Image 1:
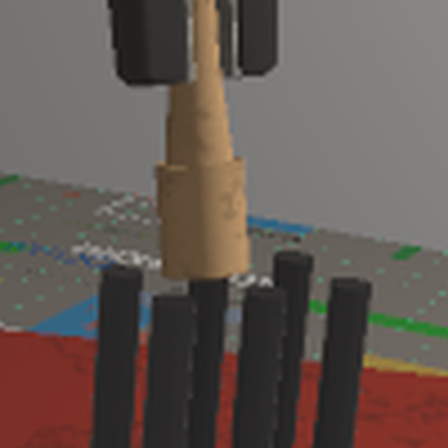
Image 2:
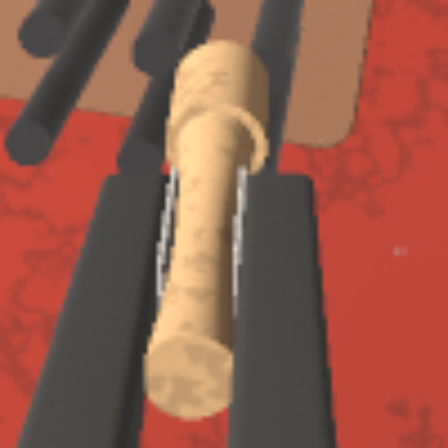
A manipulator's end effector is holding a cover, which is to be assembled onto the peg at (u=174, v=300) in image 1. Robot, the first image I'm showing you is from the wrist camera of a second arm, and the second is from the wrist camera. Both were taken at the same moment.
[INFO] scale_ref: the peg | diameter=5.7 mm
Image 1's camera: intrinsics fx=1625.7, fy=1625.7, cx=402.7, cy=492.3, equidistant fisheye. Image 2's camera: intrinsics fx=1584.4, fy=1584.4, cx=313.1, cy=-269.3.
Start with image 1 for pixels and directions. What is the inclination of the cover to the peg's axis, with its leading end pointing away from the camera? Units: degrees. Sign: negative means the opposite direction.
-6
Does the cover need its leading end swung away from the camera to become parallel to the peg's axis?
yes
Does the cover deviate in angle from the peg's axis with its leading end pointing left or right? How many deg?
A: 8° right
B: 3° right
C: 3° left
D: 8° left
A
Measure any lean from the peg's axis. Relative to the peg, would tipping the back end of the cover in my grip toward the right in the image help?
Yes
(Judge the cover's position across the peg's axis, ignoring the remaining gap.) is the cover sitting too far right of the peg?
yes
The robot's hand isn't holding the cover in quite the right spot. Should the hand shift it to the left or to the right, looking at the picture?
It should shift it to the left.
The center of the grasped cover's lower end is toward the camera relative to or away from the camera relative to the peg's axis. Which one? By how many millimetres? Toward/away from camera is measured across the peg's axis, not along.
4 mm away
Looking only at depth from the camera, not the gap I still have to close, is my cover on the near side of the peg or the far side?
It's on the far side.
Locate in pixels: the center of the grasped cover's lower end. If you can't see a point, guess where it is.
[205, 273]
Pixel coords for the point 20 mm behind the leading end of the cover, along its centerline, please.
[196, 116]
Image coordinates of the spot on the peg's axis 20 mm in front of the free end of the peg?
[187, 143]
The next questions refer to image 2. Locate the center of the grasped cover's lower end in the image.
[222, 82]
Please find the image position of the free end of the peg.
[268, 71]
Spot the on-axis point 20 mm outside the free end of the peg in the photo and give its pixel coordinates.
[254, 134]
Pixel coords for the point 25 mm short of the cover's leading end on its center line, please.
[209, 203]
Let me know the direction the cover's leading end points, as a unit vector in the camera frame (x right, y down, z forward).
[0.00, -0.29, 0.96]
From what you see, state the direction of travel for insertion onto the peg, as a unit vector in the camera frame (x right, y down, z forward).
[0.04, -0.12, 0.99]
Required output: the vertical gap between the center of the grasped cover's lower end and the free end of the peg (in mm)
3
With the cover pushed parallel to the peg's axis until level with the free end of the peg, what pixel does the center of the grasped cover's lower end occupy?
[225, 74]
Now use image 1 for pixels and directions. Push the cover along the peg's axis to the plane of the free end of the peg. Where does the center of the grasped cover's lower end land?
[203, 294]
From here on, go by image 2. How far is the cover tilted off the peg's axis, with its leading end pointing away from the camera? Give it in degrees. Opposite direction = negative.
-9
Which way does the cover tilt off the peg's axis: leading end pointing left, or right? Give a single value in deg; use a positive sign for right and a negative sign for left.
-5
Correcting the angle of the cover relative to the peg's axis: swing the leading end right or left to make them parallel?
right
